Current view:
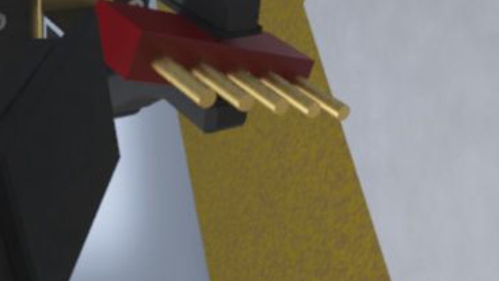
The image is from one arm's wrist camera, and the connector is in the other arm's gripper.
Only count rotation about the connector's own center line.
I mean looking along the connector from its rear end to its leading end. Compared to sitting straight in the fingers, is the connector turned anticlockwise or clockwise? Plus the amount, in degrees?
anticlockwise, 16.4°
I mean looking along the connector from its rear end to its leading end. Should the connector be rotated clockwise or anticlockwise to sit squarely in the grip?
clockwise
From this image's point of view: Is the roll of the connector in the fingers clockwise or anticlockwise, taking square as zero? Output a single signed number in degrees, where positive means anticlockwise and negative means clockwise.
-16.4
